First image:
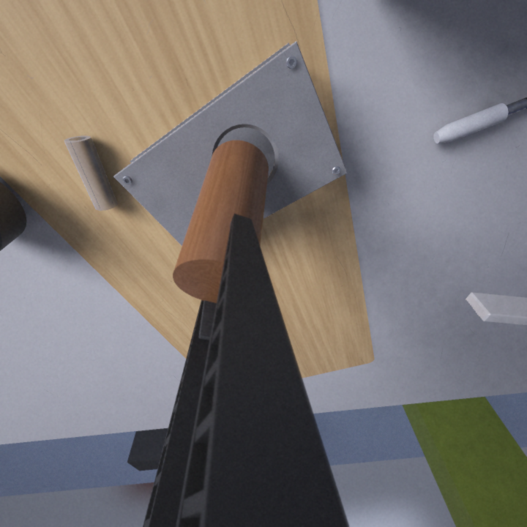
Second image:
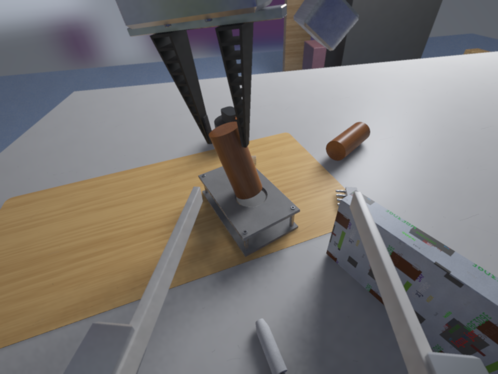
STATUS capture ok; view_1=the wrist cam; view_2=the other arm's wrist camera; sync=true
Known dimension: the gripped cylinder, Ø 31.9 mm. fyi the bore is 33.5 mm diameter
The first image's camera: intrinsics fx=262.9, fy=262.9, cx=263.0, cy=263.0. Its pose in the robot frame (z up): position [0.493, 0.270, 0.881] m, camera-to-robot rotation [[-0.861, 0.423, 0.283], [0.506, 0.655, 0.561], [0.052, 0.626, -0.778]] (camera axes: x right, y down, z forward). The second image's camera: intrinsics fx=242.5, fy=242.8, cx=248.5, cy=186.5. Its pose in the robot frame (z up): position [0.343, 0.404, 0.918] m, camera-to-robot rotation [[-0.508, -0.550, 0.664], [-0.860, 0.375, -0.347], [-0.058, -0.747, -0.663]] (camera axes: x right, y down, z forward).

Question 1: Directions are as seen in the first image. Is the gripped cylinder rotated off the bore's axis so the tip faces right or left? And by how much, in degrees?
6.1° right
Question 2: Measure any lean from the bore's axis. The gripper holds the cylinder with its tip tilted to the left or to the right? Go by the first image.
The tip is tilted to the right.
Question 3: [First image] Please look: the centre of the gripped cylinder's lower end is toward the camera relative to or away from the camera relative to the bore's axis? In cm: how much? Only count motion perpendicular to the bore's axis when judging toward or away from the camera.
0.25 cm away
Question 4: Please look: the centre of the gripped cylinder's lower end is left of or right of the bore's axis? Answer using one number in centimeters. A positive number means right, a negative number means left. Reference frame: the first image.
-0.31
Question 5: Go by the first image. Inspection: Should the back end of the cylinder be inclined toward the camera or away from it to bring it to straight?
The back end should be inclined 15.8° toward the camera.
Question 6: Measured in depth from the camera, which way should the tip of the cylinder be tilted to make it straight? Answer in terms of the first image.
Away from the camera
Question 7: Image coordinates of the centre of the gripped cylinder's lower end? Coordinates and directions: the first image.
(239, 167)
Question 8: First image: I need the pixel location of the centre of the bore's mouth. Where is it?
(245, 160)
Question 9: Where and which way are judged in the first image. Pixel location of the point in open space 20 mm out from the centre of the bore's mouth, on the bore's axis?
(245, 173)
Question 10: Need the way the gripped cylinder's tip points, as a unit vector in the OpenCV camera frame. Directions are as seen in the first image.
[0.08, -0.81, 0.59]
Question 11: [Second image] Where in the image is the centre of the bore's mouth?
(251, 195)
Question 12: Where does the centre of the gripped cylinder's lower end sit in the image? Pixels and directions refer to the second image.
(248, 190)
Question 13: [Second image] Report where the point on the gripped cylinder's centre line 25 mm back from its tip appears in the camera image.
(241, 172)
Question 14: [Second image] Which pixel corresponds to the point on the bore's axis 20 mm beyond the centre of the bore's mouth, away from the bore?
(250, 181)
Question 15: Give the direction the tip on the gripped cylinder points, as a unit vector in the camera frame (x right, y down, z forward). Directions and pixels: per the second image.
[0.32, 0.79, 0.53]
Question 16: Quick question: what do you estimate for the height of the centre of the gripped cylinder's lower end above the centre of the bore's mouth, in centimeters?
0.47
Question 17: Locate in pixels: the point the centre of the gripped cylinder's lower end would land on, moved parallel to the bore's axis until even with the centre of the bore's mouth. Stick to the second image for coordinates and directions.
(249, 193)
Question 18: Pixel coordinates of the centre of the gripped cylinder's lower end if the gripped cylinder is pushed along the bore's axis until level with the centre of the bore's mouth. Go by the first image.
(240, 165)
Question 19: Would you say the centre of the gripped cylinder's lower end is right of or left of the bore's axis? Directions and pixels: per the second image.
Left
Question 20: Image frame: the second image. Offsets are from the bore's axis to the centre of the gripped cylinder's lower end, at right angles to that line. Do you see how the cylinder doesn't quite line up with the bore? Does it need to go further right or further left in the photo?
It needs to go further right.
